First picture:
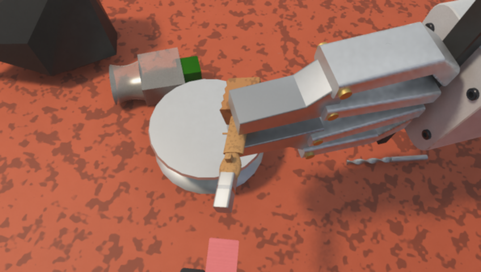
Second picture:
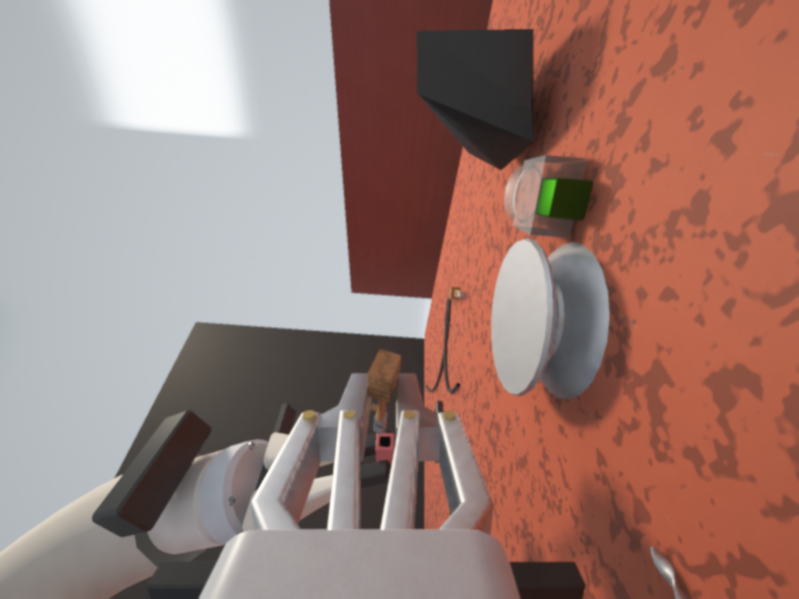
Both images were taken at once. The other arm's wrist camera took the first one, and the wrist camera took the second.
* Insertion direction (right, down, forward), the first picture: [-0.08, 0.88, -0.47]
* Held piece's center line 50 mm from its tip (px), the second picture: (384, 373)
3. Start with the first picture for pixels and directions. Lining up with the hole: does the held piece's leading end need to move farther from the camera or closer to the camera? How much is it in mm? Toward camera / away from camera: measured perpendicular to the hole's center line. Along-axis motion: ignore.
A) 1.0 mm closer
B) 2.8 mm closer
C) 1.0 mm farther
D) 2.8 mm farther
D
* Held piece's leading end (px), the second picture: (379, 428)
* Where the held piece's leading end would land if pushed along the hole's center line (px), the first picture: (218, 239)
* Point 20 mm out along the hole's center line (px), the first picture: (229, 186)
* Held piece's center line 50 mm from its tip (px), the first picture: (243, 98)
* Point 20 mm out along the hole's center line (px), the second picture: (384, 420)
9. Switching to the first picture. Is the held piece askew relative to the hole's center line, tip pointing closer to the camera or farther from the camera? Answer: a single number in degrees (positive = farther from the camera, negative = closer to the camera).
-4
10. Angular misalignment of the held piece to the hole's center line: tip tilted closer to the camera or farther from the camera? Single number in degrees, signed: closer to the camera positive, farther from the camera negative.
4
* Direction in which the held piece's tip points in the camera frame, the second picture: [-0.08, 0.74, 0.67]
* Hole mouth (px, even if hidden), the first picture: (224, 241)
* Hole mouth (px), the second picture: (385, 441)
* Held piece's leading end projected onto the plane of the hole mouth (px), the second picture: (380, 438)
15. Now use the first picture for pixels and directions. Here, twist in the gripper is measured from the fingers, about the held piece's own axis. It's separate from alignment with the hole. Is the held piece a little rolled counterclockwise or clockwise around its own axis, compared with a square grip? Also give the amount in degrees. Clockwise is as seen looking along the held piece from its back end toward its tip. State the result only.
Clockwise, 18 deg
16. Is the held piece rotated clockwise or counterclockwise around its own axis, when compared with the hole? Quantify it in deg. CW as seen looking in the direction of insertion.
Clockwise, 18 deg
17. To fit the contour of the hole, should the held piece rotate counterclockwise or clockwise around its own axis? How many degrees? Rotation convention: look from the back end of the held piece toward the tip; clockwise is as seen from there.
Counterclockwise, 18 deg
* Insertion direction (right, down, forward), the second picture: [-0.01, 0.79, 0.61]
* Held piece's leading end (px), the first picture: (222, 210)
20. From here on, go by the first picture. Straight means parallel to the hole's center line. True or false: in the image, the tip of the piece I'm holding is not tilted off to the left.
False
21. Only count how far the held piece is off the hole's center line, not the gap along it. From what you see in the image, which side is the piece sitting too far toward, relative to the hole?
The left
